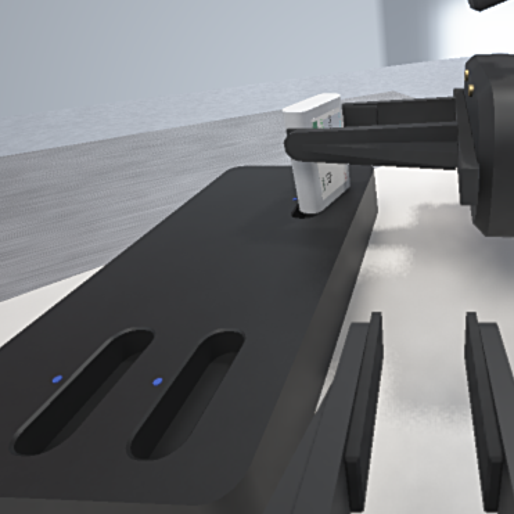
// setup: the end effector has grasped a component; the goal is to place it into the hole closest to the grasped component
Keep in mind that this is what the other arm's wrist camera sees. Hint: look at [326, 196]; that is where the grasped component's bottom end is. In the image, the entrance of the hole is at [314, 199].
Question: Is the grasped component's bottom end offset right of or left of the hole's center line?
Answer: Right

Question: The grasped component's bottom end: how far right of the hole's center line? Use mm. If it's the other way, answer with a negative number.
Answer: 6.3

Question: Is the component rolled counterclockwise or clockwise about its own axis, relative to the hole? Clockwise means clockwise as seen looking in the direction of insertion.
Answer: Clockwise

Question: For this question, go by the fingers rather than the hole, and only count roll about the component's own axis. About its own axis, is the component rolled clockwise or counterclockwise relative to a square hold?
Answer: Clockwise

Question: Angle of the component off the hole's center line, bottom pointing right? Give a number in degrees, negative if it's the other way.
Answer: -1

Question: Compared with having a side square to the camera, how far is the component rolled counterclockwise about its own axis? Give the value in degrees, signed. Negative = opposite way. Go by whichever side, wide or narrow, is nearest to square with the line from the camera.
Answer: -35

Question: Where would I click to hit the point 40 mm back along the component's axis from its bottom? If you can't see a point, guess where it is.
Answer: [315, 122]

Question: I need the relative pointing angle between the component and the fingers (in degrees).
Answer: 90°

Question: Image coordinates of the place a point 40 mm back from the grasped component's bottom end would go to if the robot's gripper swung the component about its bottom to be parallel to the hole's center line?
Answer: [314, 122]

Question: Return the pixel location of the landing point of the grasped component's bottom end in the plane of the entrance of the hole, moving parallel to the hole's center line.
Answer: [327, 198]

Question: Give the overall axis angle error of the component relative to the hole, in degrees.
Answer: 1°
